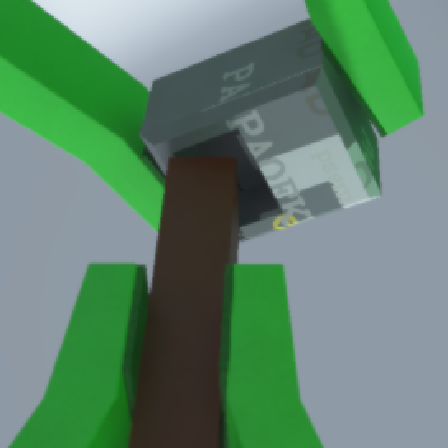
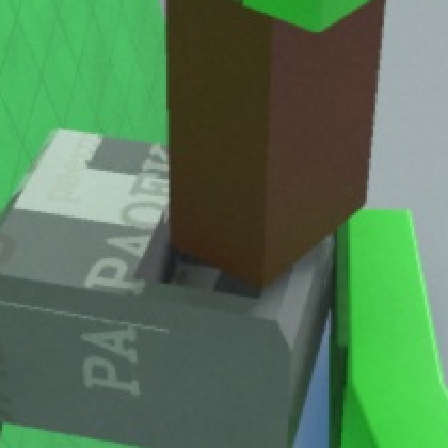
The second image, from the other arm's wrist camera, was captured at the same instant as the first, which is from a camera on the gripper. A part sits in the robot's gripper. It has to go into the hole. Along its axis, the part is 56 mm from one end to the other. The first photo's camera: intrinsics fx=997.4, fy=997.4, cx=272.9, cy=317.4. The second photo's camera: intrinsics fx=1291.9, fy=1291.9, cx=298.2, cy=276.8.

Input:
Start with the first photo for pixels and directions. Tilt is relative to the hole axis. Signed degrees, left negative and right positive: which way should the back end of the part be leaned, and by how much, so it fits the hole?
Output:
-2°
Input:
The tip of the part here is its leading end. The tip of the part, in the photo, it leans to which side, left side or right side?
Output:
left
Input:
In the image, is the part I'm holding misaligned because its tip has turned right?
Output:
No
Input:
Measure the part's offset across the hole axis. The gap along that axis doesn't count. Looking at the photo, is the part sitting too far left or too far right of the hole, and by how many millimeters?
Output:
Too far left, 3.4 mm
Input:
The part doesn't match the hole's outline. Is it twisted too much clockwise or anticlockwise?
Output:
clockwise
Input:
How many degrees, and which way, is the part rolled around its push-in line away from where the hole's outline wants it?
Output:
24° clockwise.
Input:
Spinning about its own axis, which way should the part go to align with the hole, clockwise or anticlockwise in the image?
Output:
It should go anticlockwise.
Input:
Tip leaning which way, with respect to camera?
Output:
Toward the camera.
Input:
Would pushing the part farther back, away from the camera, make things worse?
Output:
Yes
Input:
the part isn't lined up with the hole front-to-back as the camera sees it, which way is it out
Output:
back, away from the camera
